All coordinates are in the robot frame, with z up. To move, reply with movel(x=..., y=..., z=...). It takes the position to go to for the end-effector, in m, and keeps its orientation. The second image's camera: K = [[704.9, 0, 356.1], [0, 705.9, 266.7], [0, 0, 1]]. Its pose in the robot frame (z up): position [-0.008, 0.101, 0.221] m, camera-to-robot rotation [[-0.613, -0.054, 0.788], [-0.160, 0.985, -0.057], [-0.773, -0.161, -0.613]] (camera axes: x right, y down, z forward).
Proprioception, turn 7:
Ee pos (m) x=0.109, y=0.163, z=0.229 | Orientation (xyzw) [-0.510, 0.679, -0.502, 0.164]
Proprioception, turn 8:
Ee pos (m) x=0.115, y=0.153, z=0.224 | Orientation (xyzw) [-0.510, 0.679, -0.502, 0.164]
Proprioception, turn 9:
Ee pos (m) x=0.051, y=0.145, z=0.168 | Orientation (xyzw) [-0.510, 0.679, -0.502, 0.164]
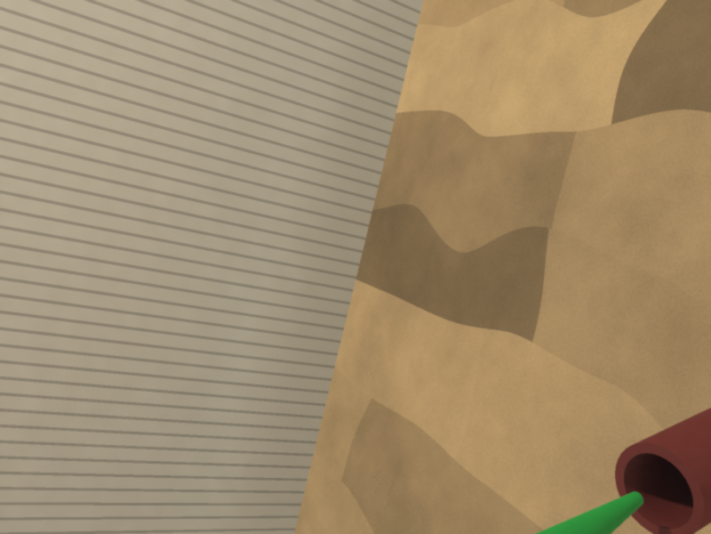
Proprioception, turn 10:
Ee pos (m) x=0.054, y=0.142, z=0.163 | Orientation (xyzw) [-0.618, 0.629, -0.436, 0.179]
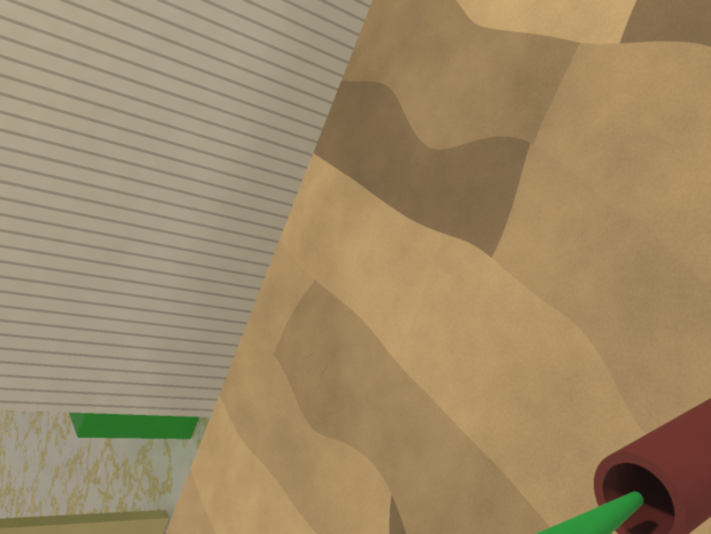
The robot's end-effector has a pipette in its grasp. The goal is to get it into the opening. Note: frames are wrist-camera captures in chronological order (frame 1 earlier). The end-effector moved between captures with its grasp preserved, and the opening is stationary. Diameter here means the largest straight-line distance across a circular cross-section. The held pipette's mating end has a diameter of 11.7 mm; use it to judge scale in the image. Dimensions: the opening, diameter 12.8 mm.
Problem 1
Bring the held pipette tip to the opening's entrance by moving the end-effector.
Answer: movel(x=0.054, y=0.142, z=0.163)
